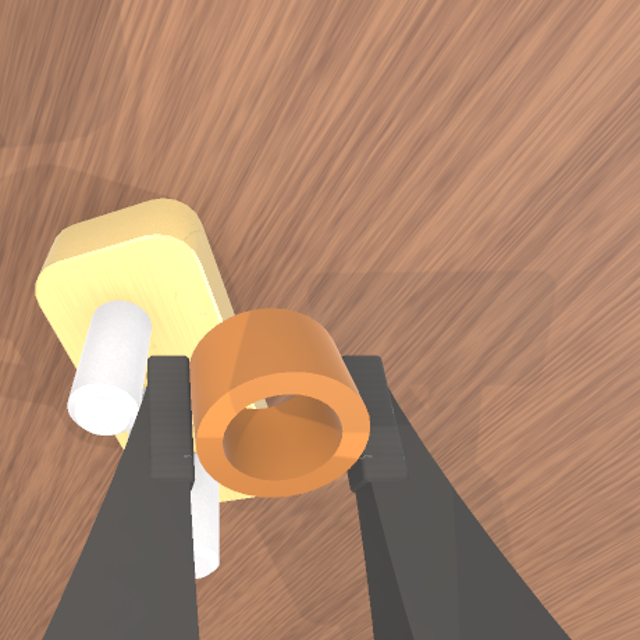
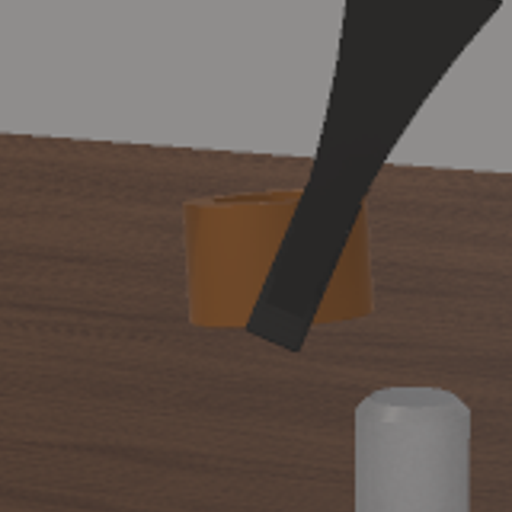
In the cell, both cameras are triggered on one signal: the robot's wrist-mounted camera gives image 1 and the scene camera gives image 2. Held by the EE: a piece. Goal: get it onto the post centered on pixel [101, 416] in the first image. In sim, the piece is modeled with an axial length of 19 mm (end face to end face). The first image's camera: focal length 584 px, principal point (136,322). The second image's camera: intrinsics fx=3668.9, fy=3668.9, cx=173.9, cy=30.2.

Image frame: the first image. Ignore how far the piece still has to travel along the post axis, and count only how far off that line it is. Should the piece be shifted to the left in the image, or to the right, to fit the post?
It should be shifted to the left.
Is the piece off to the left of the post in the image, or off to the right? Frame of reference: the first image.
It's off to the right.
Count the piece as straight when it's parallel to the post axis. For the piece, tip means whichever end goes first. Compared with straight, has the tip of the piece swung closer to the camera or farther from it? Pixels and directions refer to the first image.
farther
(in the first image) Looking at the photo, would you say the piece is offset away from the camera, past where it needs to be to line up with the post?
No
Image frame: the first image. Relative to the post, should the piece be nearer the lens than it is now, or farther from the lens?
Farther
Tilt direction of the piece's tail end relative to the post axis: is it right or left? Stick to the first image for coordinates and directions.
right
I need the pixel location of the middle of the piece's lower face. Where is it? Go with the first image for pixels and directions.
(261,370)
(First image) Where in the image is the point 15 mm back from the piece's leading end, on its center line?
(277,423)
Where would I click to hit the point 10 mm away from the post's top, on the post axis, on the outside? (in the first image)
(94,450)
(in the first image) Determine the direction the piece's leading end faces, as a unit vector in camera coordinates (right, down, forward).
[0.00, -0.55, 0.84]
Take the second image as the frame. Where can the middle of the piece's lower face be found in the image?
(281,317)
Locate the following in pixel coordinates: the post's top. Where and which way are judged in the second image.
(412,396)
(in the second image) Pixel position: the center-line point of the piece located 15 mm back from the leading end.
(275,222)
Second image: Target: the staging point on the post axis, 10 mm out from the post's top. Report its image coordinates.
(412,330)
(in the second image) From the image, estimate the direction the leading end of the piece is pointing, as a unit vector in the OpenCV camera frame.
[0.06, 1.00, 0.02]
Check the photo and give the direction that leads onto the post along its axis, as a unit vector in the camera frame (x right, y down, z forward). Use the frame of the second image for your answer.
[0.01, 0.99, 0.14]
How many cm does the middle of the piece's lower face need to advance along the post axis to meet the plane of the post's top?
0.44 cm
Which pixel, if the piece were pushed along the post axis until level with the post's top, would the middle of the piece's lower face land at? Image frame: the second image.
(281,344)
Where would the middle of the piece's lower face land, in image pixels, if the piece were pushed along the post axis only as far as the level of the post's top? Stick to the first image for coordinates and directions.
(260,355)
